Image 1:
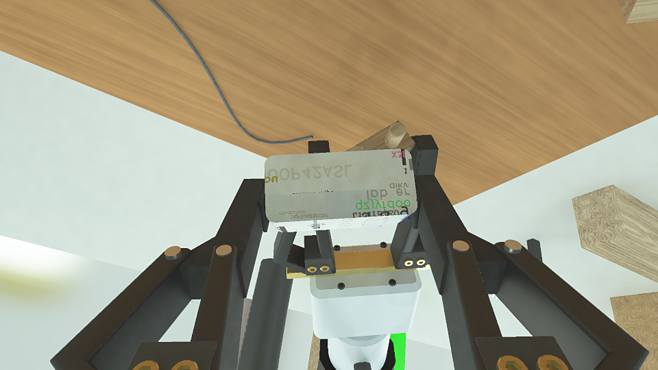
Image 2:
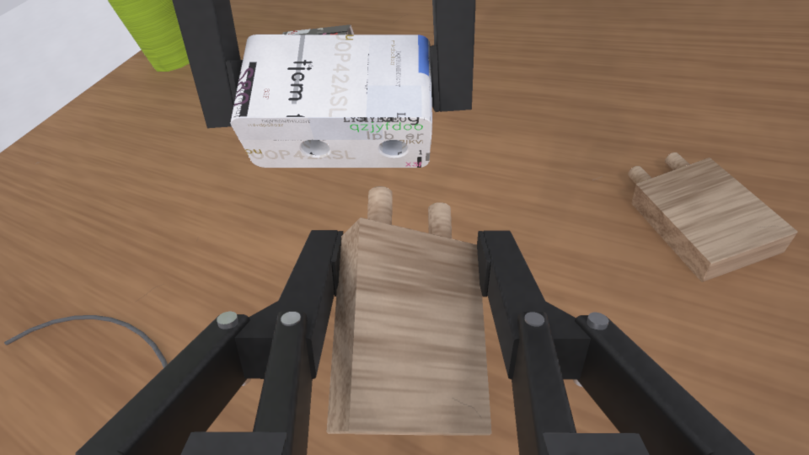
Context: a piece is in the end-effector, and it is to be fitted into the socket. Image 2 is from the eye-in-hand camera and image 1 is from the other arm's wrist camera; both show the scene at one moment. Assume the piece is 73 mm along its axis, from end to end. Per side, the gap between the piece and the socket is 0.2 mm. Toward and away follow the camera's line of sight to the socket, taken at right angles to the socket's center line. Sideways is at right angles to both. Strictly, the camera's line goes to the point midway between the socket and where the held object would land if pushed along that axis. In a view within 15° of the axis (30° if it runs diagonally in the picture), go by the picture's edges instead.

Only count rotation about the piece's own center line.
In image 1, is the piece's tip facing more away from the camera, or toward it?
Toward

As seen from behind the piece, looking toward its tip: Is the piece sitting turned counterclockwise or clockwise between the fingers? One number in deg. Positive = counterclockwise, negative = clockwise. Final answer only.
-28

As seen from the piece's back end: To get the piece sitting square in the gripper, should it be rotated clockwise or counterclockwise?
Counterclockwise

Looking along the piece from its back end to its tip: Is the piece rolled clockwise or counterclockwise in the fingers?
Clockwise

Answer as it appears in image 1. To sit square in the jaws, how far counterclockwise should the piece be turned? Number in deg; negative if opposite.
-28
